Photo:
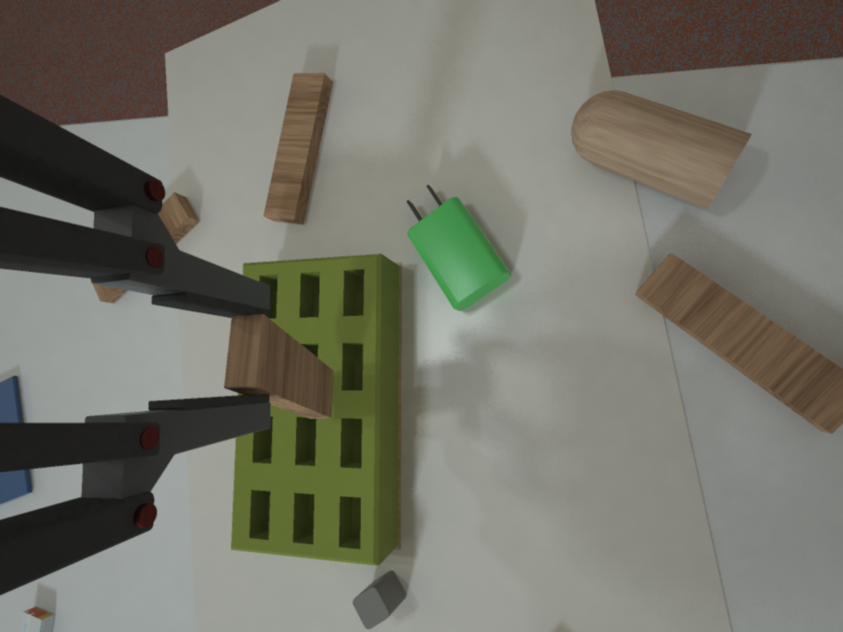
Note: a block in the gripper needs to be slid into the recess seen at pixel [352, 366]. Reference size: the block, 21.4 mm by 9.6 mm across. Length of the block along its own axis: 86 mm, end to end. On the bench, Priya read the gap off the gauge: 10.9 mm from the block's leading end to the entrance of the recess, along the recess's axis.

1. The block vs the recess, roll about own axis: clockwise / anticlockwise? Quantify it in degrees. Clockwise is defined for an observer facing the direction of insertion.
anticlockwise, 2 deg
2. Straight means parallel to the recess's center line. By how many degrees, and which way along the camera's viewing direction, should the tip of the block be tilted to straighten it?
12° toward the camera
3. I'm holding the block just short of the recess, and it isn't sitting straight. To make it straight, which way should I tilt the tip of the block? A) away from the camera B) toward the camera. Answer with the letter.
B
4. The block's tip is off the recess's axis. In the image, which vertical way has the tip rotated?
Down
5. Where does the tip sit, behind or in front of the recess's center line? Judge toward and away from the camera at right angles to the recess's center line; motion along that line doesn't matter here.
behind
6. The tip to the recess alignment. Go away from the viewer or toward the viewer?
toward
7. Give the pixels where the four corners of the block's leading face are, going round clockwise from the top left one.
(313, 371), (333, 370), (331, 418), (310, 418)
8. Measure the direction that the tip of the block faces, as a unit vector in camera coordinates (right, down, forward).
[0.07, 0.30, 0.95]
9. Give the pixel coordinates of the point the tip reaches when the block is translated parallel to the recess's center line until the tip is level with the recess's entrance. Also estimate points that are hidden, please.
(332, 393)
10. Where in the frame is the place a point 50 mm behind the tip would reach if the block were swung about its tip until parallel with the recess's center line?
(257, 399)
